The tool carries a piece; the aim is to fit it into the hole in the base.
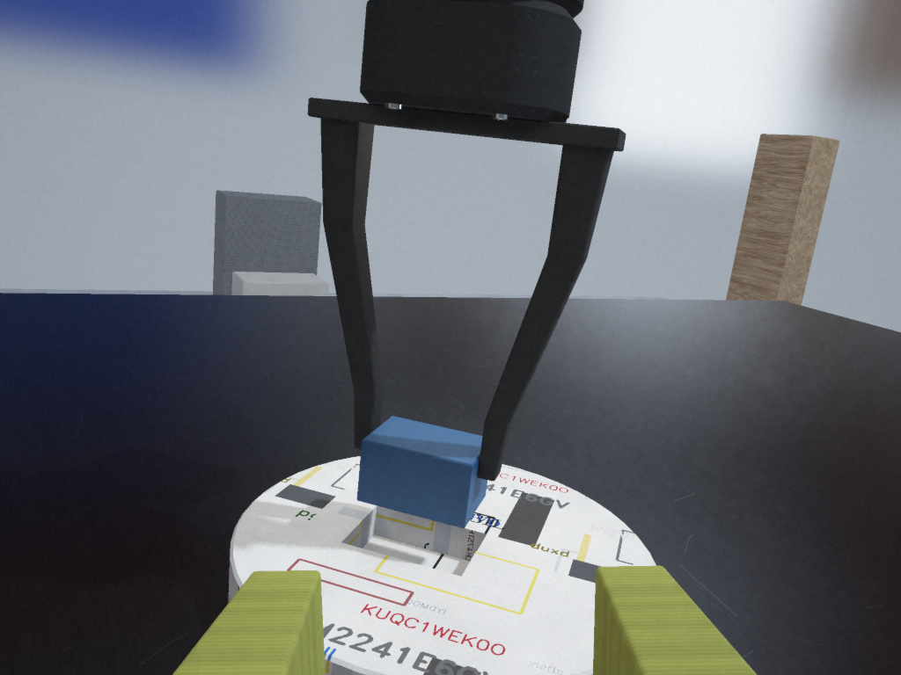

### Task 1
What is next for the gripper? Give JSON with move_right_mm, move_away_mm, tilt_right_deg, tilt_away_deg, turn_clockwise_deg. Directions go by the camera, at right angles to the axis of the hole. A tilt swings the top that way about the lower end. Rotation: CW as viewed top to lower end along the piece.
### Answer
{"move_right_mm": -0.9, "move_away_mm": -0.8, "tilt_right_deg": 0, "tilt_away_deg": 0, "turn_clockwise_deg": 0}

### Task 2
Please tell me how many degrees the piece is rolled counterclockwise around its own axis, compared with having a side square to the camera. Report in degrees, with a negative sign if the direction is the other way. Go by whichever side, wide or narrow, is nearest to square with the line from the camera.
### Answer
-17.3

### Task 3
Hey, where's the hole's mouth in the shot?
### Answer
(416, 538)

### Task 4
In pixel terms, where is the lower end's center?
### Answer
(422, 499)

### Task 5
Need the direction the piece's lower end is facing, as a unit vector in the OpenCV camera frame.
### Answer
[-0.11, 0.96, 0.25]

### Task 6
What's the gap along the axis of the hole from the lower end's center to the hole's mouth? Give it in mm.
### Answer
16 mm

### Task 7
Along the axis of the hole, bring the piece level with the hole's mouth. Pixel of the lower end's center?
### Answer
(418, 537)

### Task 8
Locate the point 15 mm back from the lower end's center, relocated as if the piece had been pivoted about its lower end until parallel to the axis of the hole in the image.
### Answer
(426, 461)
